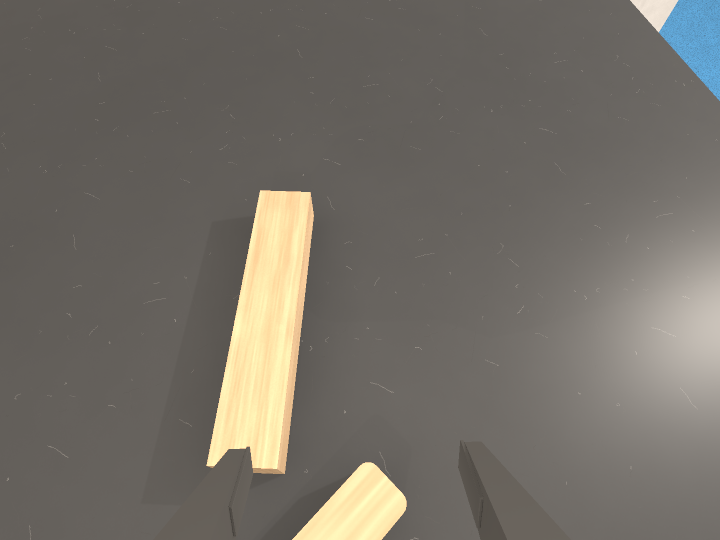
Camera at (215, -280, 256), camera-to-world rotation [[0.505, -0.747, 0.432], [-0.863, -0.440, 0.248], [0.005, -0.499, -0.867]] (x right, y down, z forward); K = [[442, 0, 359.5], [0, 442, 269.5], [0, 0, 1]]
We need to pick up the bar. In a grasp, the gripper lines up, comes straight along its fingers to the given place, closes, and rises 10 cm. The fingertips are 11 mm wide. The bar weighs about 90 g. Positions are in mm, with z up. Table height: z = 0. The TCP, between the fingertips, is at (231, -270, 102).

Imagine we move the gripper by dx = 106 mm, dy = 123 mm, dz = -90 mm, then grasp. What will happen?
It's held firmly, and lifts cleanly.

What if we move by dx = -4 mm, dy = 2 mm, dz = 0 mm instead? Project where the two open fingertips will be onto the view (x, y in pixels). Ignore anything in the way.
(239, 468) and (448, 461)

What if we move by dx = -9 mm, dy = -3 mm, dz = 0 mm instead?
(240, 492) and (454, 486)
